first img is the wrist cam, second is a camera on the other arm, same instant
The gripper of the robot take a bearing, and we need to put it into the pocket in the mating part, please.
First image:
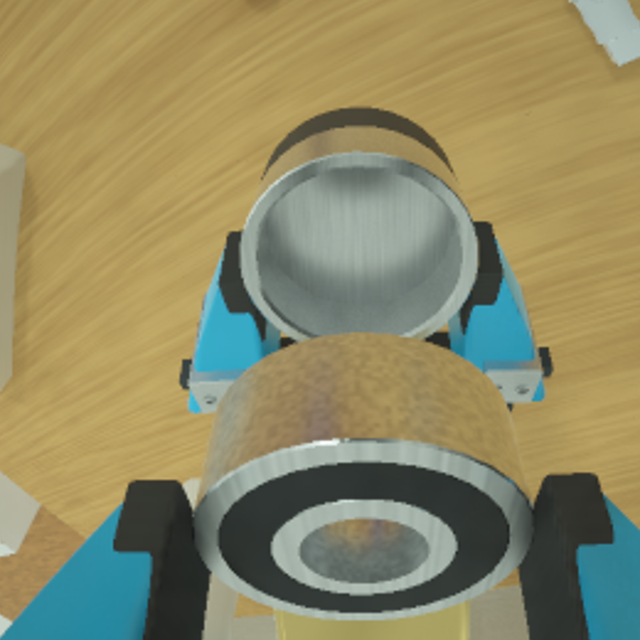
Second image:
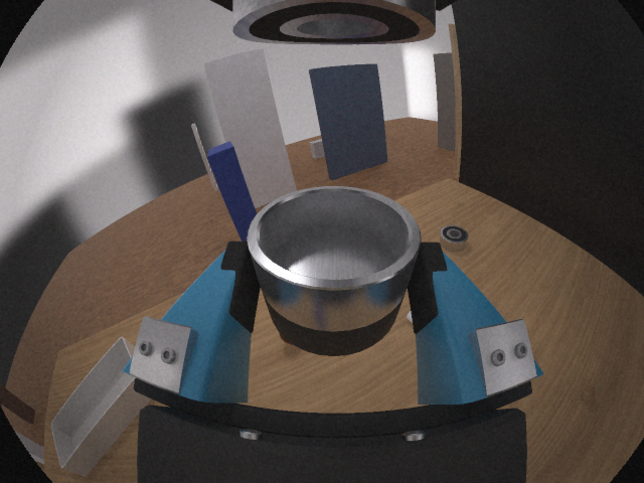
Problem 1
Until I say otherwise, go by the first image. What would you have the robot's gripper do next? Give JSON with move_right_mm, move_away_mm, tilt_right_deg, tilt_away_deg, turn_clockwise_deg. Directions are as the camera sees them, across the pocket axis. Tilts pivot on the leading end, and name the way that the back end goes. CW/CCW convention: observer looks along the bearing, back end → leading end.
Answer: {"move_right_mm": 0.0, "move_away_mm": 0.0, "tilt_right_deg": 0, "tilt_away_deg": 0, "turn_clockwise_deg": 0}
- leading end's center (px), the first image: x=362, y=452
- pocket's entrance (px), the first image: x=359, y=265
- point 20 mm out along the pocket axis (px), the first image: x=360, y=316
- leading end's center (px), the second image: x=334, y=28
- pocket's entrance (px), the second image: x=334, y=221
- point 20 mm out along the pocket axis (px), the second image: x=334, y=159
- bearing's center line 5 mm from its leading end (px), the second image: x=334, y=10
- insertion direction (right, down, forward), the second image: [0.00, 0.80, 0.60]
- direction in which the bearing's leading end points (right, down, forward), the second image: [0.00, 0.80, 0.60]
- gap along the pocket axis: 54.9 mm
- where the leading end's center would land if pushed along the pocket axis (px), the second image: x=334, y=221
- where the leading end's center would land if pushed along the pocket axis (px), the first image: x=359, y=265

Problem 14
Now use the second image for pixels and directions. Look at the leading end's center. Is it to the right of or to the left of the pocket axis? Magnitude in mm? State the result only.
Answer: 0.0 mm
